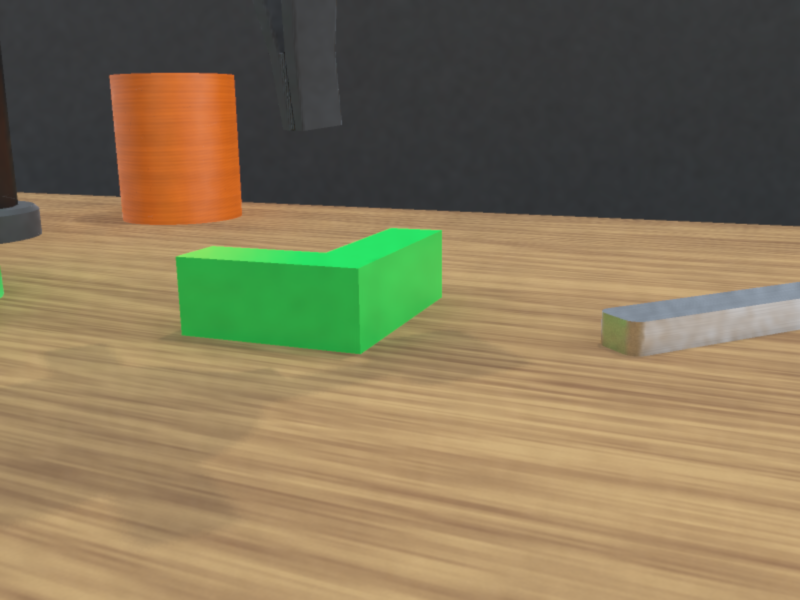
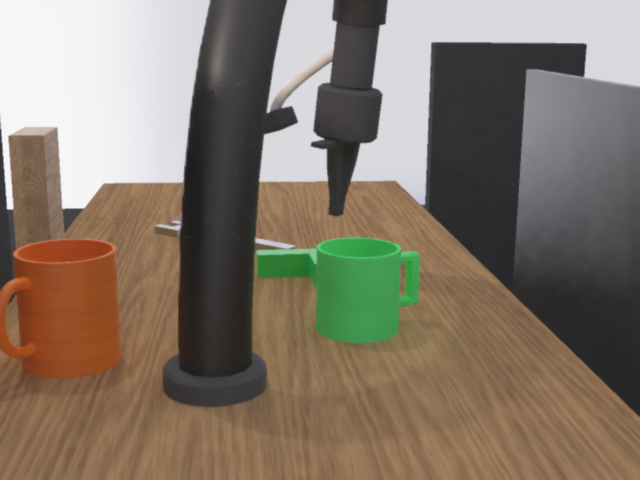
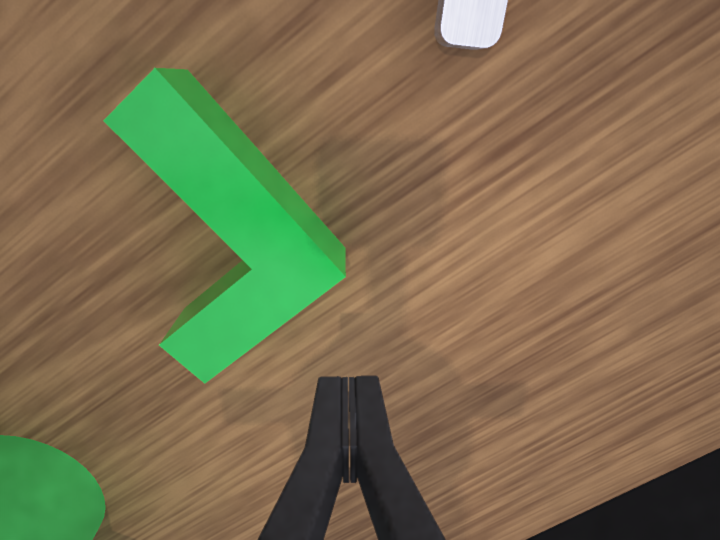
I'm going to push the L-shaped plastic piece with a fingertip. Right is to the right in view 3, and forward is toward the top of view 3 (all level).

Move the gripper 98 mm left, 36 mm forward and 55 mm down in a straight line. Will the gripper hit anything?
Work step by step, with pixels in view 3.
Path of the gripper's tip: (348, 393) to (65, 214)
Height above the table: 75 mm to 20 mm
Nothing is in the way.
Answer: No.
